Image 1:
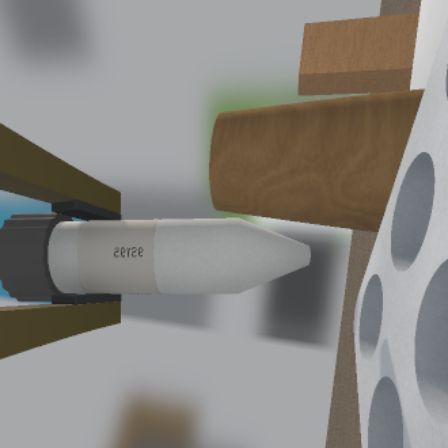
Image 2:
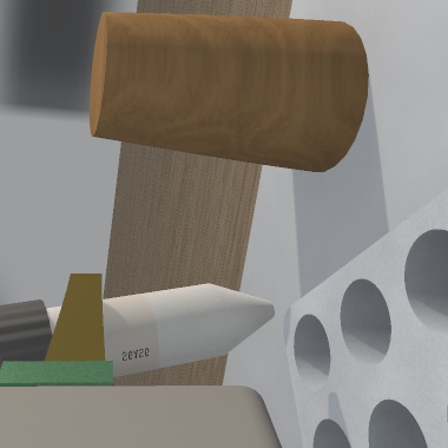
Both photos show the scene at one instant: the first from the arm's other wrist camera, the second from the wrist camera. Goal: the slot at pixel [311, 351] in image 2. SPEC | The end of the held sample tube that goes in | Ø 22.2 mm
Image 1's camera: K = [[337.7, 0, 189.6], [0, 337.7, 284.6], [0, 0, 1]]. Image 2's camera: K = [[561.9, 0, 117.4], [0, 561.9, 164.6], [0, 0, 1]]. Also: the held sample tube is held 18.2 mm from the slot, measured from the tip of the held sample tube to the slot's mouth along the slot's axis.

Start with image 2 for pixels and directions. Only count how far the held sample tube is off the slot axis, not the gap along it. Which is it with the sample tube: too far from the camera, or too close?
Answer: Too close to the camera, 9 mm.
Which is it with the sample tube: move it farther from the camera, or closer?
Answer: Move it farther from the camera, 9 mm.
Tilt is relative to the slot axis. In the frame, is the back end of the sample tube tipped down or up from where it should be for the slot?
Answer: down
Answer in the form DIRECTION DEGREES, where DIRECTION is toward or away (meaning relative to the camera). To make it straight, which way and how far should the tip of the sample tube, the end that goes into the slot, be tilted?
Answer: toward 6
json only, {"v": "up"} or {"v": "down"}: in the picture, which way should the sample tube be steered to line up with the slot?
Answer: {"v": "down"}
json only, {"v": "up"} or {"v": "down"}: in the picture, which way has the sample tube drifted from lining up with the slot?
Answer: {"v": "up"}
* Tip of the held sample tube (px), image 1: (308, 255)
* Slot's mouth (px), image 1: (369, 317)
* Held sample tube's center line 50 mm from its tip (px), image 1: (138, 257)
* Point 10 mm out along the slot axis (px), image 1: (331, 313)
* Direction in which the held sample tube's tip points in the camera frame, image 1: [0.99, 0.00, -0.11]
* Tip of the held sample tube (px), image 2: (269, 309)
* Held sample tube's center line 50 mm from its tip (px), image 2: (123, 335)
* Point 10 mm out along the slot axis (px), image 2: (283, 350)
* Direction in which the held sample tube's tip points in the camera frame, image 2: [0.95, -0.08, 0.29]
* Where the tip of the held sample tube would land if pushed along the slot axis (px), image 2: (321, 311)
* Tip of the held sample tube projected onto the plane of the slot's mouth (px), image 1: (377, 261)
